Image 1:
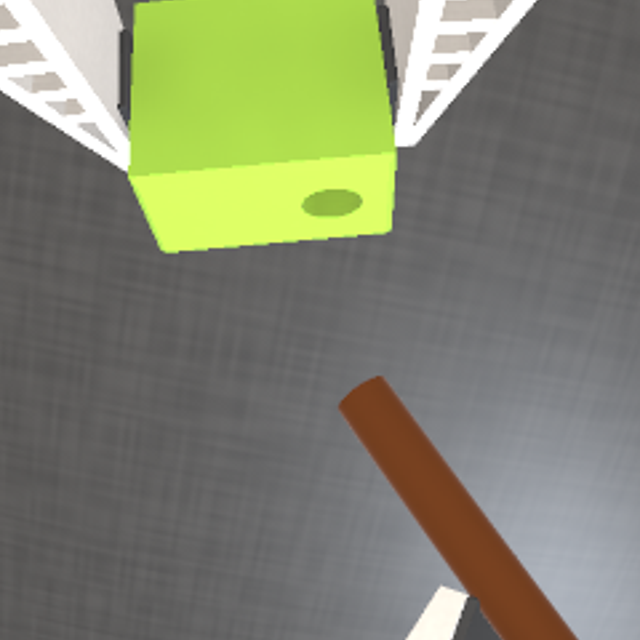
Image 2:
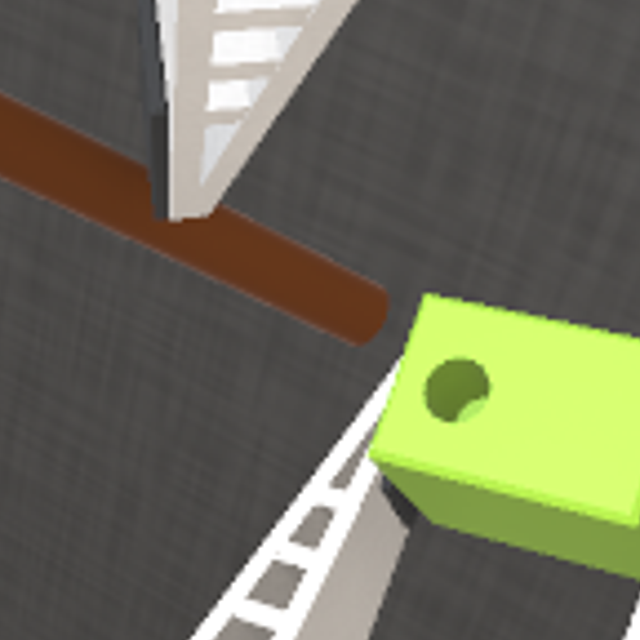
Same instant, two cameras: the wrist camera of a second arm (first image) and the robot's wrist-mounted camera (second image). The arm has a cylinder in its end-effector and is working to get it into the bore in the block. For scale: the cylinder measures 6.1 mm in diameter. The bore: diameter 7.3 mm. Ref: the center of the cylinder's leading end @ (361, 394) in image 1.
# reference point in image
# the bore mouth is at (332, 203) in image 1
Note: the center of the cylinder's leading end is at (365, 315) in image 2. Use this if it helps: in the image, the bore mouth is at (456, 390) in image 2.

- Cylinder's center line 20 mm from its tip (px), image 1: (471, 547)
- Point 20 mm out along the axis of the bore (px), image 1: (347, 364)
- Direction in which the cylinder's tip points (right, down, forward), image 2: [0.78, 0.35, 0.52]
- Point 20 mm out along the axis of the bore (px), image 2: (398, 313)
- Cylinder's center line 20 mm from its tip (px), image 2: (189, 227)
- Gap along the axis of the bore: 24 mm

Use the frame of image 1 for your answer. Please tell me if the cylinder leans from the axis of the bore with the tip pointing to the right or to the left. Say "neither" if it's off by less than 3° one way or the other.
Left

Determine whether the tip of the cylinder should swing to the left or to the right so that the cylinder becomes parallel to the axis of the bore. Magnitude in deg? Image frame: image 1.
28° right
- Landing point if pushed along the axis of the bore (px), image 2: (440, 407)

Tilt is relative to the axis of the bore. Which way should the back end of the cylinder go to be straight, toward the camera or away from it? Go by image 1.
Away from the camera, by 5°.

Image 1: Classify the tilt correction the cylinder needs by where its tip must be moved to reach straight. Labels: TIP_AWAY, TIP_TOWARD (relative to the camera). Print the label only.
TIP_TOWARD

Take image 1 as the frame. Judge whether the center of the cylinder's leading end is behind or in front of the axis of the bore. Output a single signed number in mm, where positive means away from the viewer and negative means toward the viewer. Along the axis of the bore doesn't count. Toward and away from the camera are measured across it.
-2

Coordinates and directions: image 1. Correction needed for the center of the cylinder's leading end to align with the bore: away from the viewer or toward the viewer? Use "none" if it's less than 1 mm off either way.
Away
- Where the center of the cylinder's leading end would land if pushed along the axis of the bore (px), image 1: (340, 194)

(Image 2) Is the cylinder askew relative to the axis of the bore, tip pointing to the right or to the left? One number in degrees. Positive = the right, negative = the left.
27

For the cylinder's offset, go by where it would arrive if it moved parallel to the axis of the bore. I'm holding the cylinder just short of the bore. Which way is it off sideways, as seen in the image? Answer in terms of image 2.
Left.

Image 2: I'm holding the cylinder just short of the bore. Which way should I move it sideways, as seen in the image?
Right.
